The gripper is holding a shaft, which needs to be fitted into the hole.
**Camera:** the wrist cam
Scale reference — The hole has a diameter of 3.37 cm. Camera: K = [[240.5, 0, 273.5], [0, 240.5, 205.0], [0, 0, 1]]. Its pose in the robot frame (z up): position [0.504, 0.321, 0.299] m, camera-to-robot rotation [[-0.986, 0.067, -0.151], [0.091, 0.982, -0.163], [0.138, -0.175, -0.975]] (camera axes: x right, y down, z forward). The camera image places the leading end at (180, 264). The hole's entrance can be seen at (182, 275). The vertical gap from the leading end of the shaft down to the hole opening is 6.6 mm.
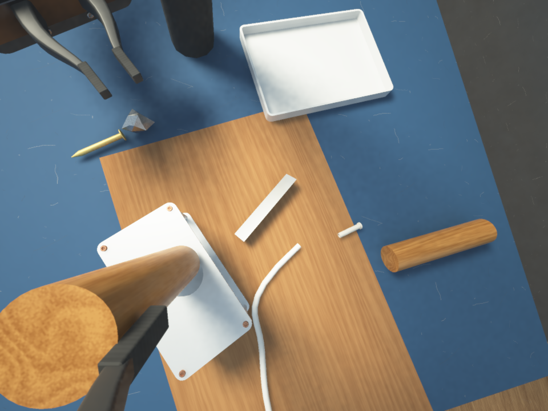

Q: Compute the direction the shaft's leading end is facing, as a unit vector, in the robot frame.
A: [0.00, -0.09, -1.00]

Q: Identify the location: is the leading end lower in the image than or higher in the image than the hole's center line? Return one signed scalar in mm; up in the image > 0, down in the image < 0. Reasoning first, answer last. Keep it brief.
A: Leading end at (180, 264), hole at (182, 275)
Gap along the axis ≈ 6.6 mm
Pushed straight in, it lands at (182, 263)
Its miss has a component of 11.9 px up in the image
Scale that way ≈ 1.23 px/mm
Offset = 11.9 / 1.23 = 9.7 mm
Answer: 9.7

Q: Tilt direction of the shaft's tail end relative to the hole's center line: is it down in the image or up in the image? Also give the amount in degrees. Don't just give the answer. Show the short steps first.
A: Leading end at (180, 264)
50 mm back along its center line: (160, 277)
If it were straight, that would be at (160, 269)
The difference has a component of 7.4 px down in the image
At about 1.7 px/mm, that's 7.4 / 1.7 = 4.4 mm
Its tail end leans asin(4.4 / 50) = 5° that way, so its leading end points up in the image
Answer: down, 5 degrees

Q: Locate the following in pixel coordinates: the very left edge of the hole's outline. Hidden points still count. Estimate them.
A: (161, 276)

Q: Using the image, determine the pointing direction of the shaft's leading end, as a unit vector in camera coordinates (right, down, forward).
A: [-0.14, 0.09, 0.99]

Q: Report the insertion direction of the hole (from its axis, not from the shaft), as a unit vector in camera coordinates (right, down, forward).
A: [-0.14, 0.17, 0.97]

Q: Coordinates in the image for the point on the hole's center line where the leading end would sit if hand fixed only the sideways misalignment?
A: (180, 276)
